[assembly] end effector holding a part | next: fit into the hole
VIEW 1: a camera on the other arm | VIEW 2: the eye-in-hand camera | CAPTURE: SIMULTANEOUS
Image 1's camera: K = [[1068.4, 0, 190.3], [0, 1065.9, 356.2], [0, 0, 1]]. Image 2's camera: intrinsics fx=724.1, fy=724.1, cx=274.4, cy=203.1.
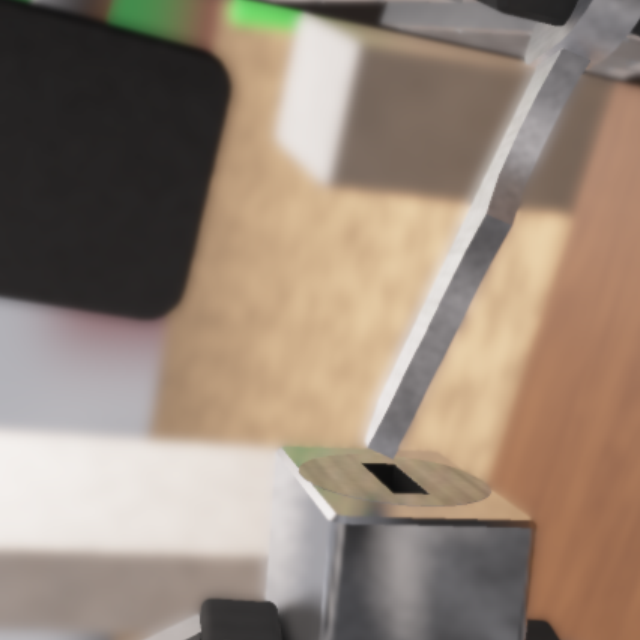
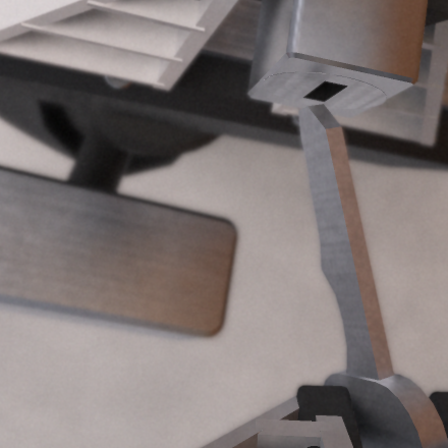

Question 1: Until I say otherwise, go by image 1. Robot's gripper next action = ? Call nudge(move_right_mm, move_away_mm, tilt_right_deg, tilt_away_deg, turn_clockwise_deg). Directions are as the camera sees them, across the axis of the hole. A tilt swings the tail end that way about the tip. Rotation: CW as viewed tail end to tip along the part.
nudge(1.2, 0.4, -20, -6, -11)
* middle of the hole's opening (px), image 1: (393, 478)
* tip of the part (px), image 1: (378, 450)
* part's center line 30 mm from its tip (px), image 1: (568, 53)
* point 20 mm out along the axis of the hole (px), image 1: (419, 195)
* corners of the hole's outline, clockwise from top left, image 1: (360, 463), (394, 464), (430, 495), (392, 494)
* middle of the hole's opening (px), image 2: (324, 91)
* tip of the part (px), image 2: (310, 107)
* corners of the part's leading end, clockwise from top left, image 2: (298, 110), (307, 106), (323, 103), (313, 108)
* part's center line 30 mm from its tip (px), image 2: (368, 379)
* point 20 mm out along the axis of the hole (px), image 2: (299, 274)
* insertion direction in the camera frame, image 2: [0.14, -0.98, 0.11]
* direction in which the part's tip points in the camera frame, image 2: [-0.21, -0.98, 0.01]
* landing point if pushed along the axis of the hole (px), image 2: (313, 89)
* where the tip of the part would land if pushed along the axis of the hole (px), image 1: (375, 478)
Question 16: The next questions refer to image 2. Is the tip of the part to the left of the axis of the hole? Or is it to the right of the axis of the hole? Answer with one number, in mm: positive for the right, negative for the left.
-1.3
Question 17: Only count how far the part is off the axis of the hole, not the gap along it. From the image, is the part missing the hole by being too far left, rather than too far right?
Yes
